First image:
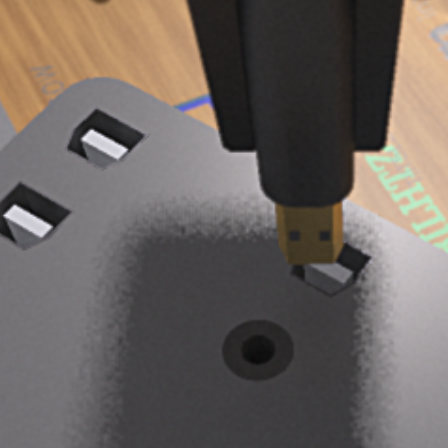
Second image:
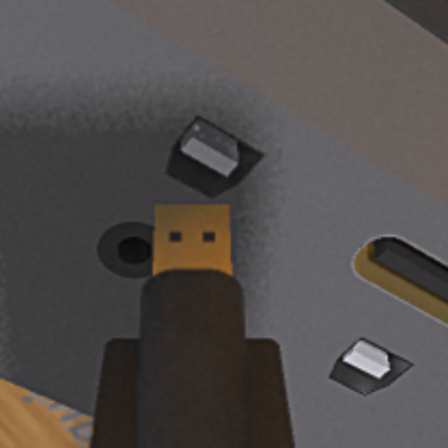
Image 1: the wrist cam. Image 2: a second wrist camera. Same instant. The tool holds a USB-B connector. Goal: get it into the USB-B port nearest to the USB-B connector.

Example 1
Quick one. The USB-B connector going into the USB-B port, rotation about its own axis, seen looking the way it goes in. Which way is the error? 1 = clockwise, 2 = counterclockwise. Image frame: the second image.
2

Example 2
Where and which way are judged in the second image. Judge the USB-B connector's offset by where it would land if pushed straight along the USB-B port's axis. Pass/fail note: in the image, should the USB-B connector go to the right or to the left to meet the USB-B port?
To the right

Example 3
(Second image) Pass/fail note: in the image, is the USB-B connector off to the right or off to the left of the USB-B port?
Off to the left

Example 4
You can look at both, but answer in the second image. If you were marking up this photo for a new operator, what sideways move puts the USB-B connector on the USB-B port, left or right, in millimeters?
Right, 2.1 mm

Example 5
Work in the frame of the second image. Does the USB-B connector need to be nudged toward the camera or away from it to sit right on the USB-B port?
Toward it

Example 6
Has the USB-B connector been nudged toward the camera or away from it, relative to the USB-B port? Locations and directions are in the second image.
Away from it
